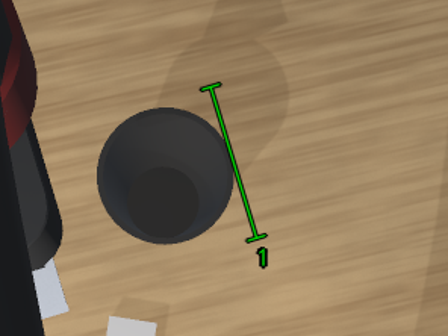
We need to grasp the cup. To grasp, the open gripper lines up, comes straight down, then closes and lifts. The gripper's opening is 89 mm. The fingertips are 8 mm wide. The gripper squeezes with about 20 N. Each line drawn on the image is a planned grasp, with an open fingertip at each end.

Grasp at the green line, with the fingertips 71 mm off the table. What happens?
It slips out as the fingers close.
